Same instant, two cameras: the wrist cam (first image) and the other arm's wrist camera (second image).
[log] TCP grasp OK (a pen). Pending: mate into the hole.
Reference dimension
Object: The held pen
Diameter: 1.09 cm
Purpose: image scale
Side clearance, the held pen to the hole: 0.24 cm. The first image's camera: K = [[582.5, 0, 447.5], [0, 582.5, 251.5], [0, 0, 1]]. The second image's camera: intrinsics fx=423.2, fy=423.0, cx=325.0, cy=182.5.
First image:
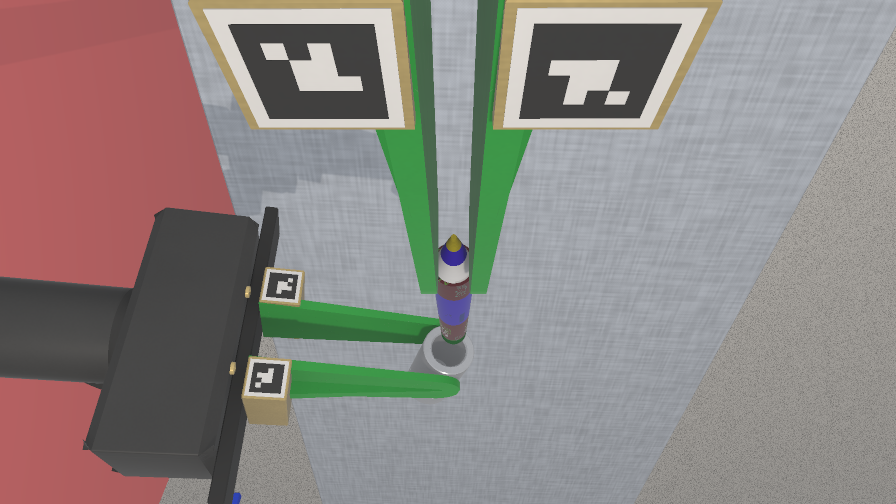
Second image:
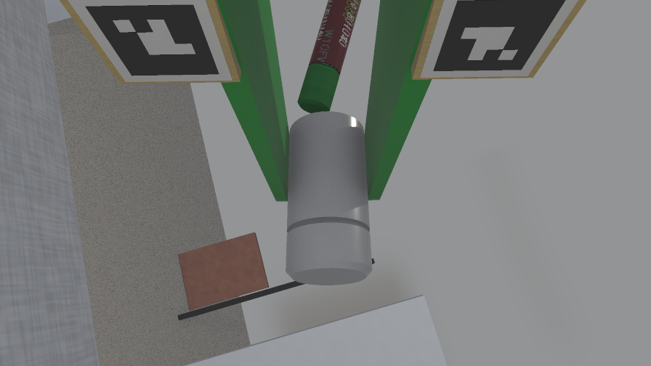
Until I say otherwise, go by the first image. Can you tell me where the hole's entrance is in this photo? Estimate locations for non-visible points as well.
(449, 349)

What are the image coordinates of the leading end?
(453, 332)

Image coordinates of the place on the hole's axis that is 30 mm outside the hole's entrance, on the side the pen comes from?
(466, 321)

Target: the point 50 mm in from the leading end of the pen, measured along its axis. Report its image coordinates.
(453, 313)

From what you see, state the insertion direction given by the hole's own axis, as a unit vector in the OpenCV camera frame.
[-0.23, 0.51, 0.83]

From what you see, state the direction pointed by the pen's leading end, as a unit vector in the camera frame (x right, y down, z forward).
[0.01, 0.27, 0.96]

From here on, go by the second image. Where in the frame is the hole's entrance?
(326, 132)

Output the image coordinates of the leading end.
(312, 109)

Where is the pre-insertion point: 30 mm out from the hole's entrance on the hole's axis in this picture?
(325, 58)

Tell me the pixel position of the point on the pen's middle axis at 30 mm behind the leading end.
(336, 28)

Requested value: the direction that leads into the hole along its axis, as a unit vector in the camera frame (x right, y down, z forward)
[0.01, 0.90, -0.43]

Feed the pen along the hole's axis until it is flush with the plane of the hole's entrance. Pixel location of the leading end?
(312, 132)

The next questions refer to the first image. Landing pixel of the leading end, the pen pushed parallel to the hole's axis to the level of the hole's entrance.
(448, 339)

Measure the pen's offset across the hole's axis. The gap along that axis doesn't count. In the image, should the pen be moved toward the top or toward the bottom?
Bottom

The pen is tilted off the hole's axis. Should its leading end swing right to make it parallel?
No

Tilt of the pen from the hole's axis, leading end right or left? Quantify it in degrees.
Right, 13°

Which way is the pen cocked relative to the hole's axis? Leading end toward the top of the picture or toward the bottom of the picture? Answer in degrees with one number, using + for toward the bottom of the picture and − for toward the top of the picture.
-16
